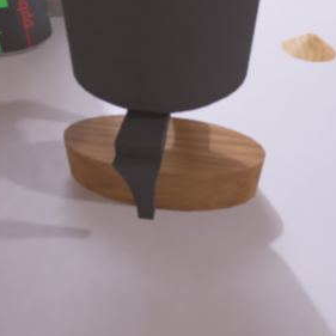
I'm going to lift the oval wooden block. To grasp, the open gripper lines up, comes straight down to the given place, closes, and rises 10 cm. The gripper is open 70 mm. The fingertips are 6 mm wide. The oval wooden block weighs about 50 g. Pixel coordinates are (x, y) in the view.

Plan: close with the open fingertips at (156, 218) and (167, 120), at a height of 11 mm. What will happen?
It's held firmly, and lifts cleanly.
